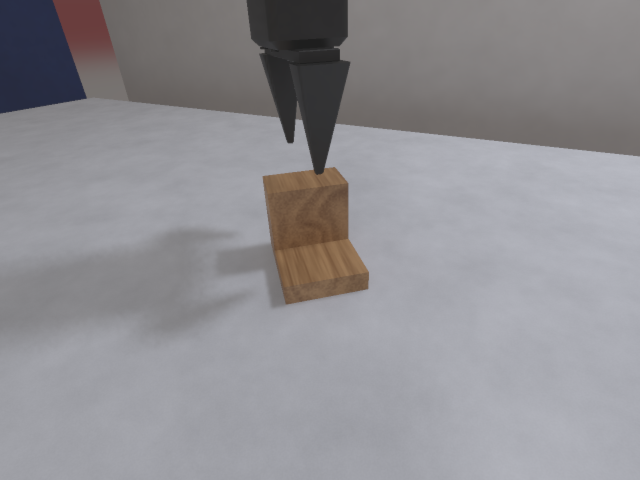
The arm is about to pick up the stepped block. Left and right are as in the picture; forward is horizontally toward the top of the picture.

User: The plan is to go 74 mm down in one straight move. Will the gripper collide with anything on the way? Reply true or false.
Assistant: true
